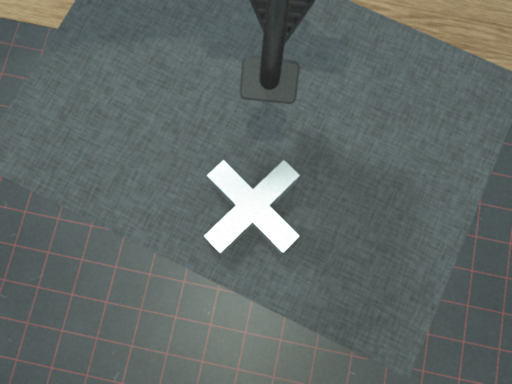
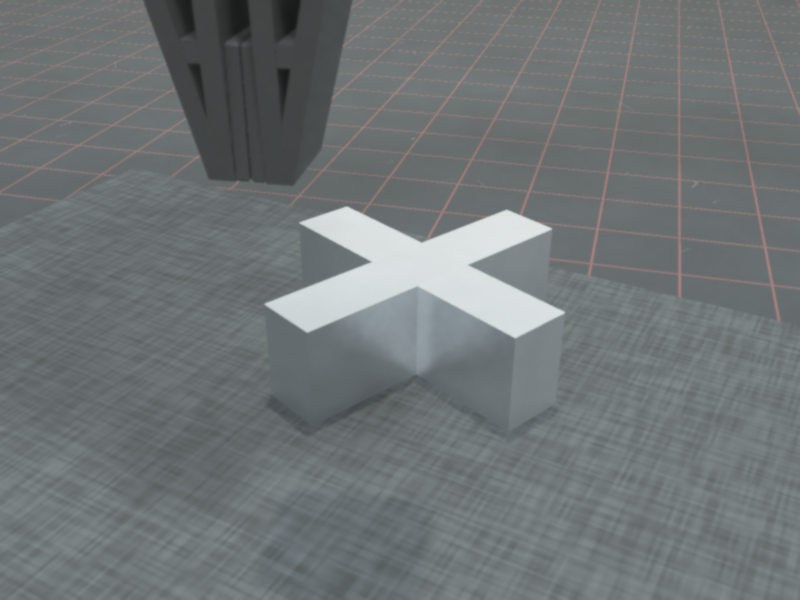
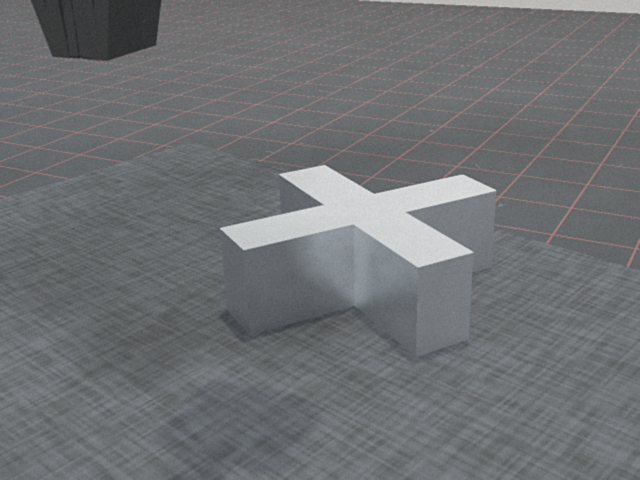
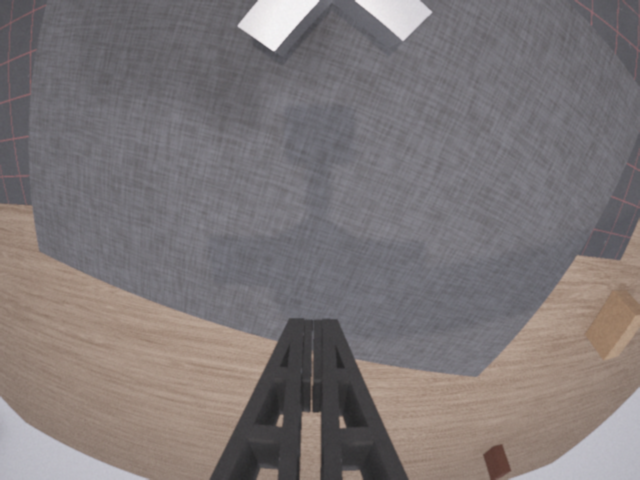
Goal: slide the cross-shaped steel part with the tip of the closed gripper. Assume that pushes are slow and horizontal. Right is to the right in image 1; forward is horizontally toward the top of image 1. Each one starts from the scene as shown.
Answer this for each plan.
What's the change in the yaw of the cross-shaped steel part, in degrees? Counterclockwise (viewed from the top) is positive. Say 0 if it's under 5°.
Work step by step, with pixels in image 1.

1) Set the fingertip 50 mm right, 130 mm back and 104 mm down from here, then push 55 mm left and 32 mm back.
Center of mass: [252, 208]
Path: [321, 203] to [268, 235]
Looking along the push, its line passes 32 mm left of the center of mass.
Pushing on the left turns it clockwise.
Answer: -29

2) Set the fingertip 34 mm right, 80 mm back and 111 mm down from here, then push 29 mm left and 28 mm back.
Center of mass: [252, 208]
Path: [304, 159] to [277, 185]
The line of the push goes through the center of mass.
That leaves almost no lever to turn it.
Answer: 0

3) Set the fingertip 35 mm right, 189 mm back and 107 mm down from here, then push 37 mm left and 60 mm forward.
Center of mass: [252, 208]
Path: [308, 262] to [271, 204]
Looking along the push, its line passes 19 mm right of the center of mass.
Pushing on the right turns it counterclockwise.
Answer: 25

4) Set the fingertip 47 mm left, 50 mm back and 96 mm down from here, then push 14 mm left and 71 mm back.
Center of mass: [252, 208]
Path: [228, 127] to [213, 194]
Looking along the push, its line passes 42 mm right of the center of mass.
Pushing on the right turns it counterclockwise.
Answer: 31

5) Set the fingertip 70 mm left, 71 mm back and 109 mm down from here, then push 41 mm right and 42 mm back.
Center of mass: [252, 208]
Path: [206, 150] to [245, 188]
Looking along the push, its line passes 10 mm left of the center of mass.
Pushing on the left turns it clockwise.
Answer: -11

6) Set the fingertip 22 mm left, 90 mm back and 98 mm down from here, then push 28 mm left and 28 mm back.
Center of mass: [252, 208]
Path: [251, 165] to [224, 191]
Looking along the push, its line passes 32 mm right of the center of mass.
Pushing on the right turns it counterclockwise.
Answer: 29

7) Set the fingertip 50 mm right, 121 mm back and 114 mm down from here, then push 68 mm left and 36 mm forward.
Center of mass: [252, 208]
Path: [320, 197] to [256, 164]
Looking along the push, its line passes 45 mm right of the center of mass.
Pushing on the right turns it counterclockwise.
Answer: 48

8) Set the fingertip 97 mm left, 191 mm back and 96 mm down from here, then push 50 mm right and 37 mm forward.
Center of mass: [252, 208]
Path: [175, 263] to [226, 225]
The line of the push goes through the center of mass.
That leaves almost no lever to turn it.
Answer: 0
